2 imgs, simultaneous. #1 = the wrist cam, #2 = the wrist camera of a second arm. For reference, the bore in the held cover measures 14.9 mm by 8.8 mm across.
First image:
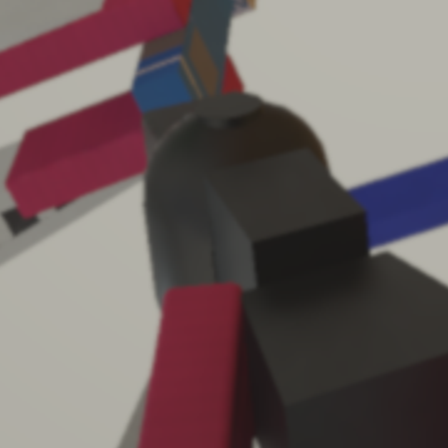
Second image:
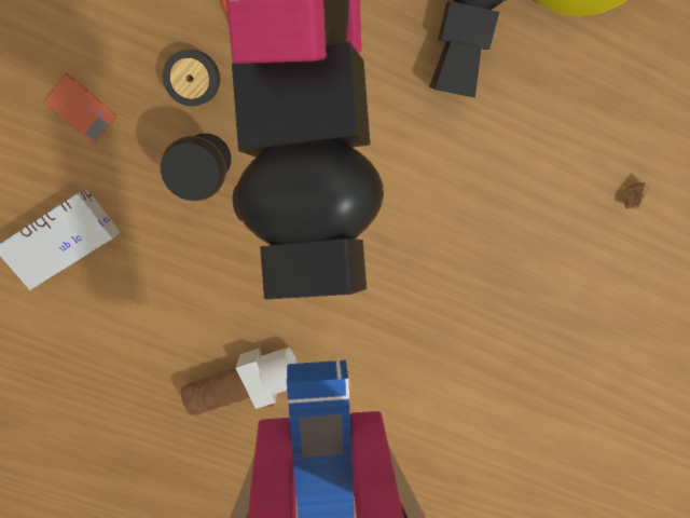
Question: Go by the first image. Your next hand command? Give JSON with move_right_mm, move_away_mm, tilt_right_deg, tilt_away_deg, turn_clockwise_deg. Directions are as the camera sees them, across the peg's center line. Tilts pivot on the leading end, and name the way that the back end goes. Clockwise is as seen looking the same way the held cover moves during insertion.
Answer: {"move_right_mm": -5.3, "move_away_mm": 2.2, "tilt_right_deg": -17, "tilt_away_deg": 13, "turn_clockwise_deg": -18}
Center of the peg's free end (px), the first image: (172, 117)
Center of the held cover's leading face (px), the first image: (199, 167)
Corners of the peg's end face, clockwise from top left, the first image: (129, 89), (177, 71), (214, 144), (167, 162)
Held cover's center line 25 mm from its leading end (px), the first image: (247, 236)
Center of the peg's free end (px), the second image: (317, 371)
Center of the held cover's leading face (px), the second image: (316, 294)
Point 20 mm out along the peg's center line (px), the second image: (312, 292)
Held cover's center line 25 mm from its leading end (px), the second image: (308, 186)
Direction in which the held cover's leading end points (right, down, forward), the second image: [0.08, 1.00, 0.00]
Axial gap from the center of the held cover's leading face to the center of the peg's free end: 16.9 mm
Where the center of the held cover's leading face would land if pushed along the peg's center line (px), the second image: (320, 358)
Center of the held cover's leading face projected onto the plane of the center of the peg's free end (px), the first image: (208, 109)
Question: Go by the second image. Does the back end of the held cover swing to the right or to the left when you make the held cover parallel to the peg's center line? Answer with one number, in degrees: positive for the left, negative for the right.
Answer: -0.8
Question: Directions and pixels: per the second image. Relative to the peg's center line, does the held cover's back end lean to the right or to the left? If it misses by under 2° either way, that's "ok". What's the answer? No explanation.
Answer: ok
